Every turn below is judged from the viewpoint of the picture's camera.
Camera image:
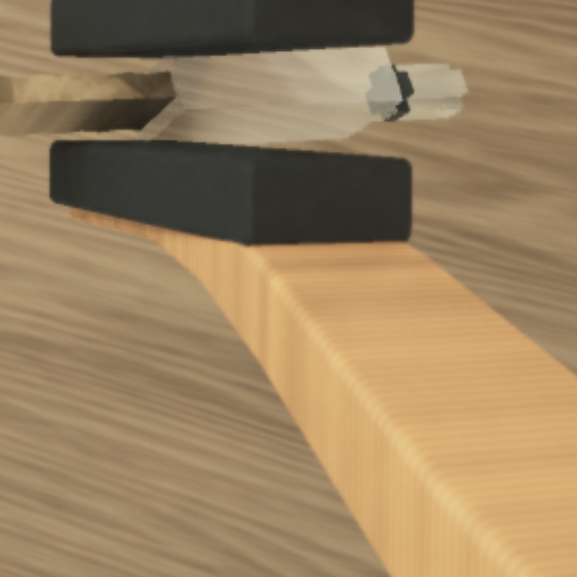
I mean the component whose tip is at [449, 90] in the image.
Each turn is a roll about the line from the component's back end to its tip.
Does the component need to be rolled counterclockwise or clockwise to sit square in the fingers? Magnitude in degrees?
Clockwise, 25°
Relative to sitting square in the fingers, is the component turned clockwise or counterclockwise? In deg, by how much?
Counterclockwise, 25°
